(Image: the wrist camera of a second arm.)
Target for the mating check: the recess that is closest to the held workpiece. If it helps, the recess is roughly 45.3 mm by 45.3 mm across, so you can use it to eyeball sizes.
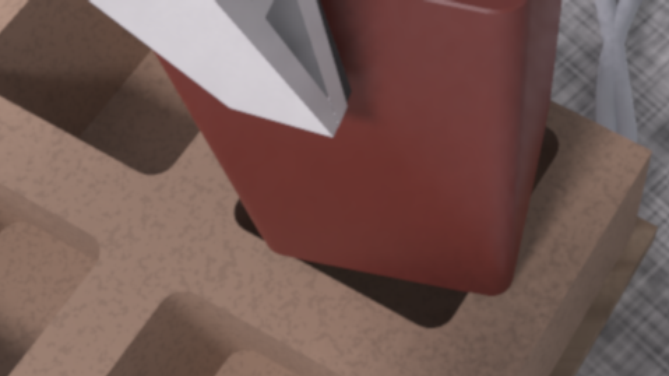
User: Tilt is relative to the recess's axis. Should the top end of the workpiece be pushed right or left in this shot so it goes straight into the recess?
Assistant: Left.

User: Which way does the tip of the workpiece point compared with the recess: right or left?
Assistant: Left

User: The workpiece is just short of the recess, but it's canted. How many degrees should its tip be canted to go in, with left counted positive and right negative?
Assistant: -3°

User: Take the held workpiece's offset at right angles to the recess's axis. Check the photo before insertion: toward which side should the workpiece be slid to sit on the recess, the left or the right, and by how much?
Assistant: The left, 3.0 mm

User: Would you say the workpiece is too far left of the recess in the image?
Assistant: No

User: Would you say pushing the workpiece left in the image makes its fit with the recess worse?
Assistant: No

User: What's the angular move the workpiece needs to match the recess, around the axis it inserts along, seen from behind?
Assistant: 19 degrees clockwise
